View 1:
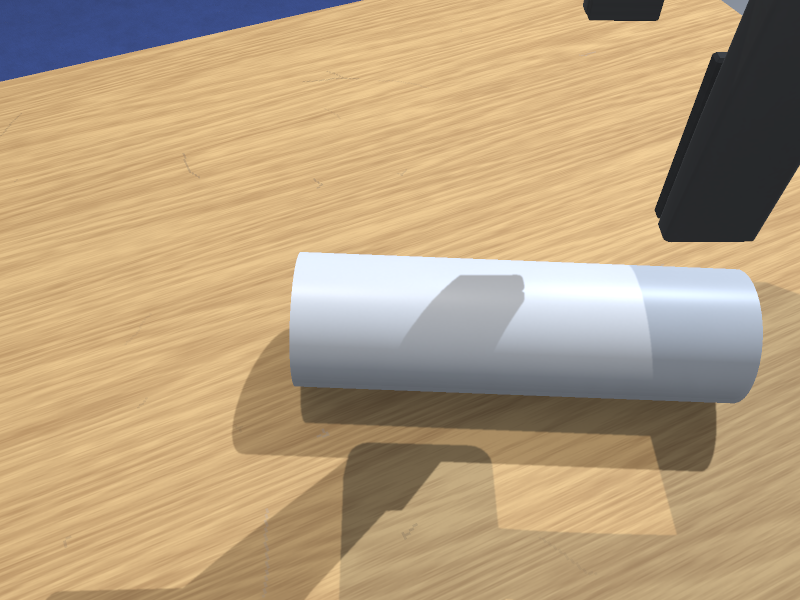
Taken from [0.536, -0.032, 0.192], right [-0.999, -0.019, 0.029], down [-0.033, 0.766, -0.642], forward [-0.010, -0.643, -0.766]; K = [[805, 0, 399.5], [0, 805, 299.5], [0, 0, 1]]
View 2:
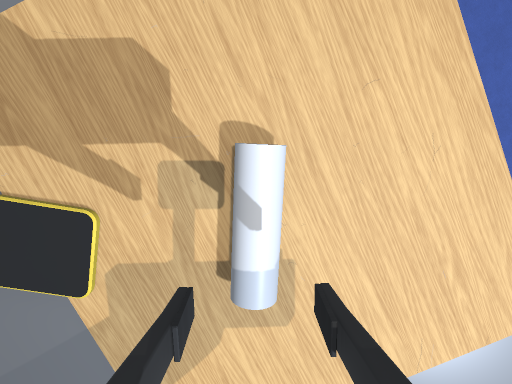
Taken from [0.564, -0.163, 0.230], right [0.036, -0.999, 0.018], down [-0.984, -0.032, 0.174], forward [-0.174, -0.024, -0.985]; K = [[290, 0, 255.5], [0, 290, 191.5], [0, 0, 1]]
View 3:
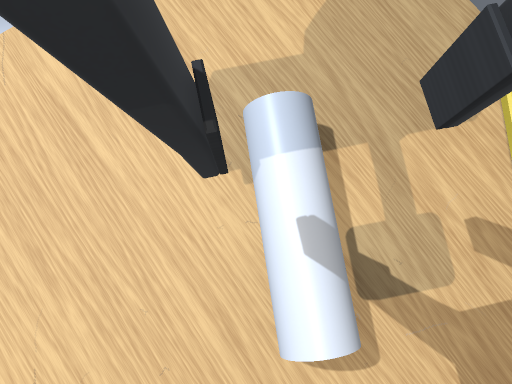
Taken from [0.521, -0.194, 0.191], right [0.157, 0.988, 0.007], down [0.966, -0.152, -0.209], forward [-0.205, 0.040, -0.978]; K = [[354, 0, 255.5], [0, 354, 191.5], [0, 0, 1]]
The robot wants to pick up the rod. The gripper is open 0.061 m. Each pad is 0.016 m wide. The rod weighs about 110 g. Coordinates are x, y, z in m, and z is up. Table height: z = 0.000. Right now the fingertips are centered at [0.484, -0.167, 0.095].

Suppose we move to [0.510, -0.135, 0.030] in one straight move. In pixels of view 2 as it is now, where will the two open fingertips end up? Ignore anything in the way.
[165, 217] and [251, 214]

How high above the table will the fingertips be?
0.030 m

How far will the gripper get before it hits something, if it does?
About 0.070 m
